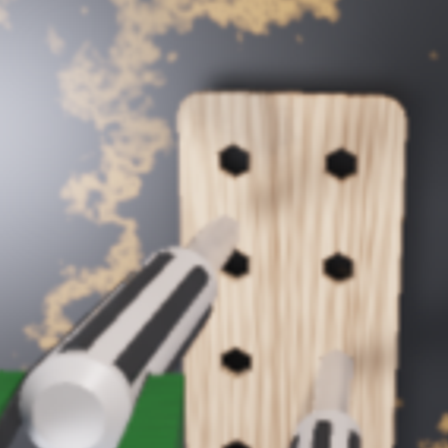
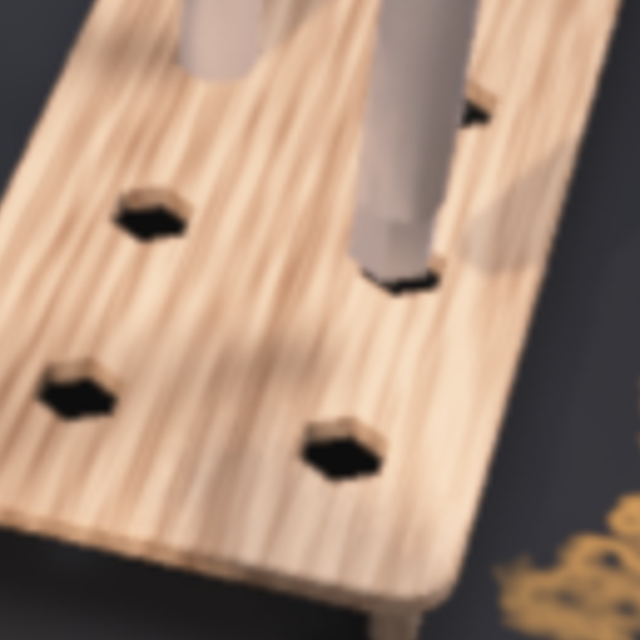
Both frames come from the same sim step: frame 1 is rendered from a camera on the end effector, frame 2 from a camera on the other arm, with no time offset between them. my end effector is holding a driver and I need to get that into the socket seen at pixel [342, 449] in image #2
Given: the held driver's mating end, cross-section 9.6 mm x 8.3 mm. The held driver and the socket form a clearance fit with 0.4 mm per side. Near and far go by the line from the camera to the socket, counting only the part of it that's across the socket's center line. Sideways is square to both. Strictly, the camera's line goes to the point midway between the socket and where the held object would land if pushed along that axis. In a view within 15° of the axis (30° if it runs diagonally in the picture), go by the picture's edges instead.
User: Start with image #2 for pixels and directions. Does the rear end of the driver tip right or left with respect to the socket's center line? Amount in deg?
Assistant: right, 1°

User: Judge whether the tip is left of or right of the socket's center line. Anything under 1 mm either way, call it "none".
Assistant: right

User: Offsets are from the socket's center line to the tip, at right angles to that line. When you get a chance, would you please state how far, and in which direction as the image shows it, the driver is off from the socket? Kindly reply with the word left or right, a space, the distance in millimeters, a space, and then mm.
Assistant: right 2.6 mm

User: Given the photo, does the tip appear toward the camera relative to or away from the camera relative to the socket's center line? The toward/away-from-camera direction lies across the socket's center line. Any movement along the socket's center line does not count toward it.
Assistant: away

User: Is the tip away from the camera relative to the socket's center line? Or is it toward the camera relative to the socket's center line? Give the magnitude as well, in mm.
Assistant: away, 14.5 mm

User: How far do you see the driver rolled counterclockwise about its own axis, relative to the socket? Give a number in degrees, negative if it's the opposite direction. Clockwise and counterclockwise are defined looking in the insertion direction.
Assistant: 0

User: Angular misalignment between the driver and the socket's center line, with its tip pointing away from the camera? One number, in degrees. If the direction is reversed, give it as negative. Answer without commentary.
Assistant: +5

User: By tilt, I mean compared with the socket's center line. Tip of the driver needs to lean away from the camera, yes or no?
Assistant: No

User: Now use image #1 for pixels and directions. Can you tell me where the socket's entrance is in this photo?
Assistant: [233, 161]

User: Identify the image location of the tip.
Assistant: [224, 230]

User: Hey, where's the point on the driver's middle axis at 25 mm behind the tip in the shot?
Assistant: [206, 252]

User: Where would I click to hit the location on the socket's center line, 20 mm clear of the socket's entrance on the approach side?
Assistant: [223, 180]

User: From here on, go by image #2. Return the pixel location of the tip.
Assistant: [390, 252]

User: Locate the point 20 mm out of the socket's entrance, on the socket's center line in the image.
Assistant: [358, 311]

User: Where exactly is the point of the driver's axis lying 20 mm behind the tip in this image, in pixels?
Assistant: [411, 119]

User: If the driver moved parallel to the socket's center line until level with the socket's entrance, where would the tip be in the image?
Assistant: [378, 356]

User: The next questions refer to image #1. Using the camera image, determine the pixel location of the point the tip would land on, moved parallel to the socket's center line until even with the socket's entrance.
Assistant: [232, 214]

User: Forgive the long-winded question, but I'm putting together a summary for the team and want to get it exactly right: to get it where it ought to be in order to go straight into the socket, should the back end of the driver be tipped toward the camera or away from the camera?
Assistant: Away

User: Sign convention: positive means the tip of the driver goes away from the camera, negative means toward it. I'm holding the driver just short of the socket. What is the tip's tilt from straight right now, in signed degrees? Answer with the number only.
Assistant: 4
